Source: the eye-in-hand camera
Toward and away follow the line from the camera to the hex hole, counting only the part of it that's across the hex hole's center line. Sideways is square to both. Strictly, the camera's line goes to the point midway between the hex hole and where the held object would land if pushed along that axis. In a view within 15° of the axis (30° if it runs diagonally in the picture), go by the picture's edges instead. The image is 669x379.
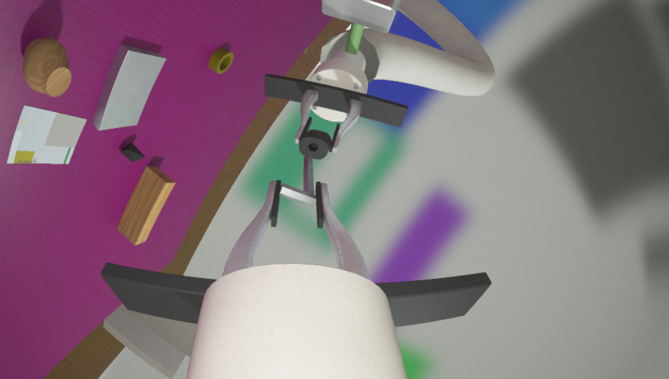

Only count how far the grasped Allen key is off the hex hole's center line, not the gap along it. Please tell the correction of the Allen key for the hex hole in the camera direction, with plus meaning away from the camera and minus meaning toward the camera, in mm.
-3.2 mm
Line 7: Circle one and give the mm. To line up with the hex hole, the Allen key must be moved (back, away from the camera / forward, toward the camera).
Forward, toward the camera, 3.2 mm
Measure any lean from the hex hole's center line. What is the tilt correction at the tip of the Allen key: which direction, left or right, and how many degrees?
Right, 13°
